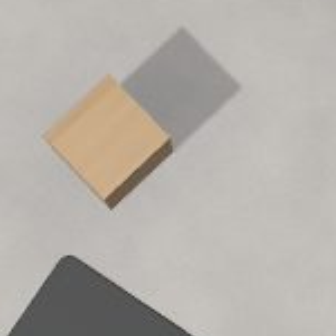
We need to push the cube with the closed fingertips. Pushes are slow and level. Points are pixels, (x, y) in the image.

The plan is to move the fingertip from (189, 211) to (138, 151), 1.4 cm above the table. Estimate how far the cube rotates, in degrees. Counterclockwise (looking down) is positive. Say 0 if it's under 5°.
15
